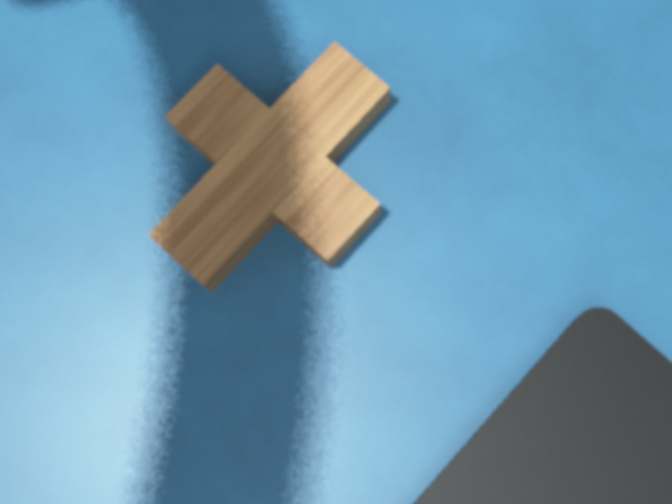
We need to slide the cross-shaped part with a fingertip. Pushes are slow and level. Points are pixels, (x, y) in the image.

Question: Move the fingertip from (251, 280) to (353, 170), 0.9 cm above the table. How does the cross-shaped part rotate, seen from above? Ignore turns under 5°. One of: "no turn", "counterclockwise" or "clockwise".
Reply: counterclockwise
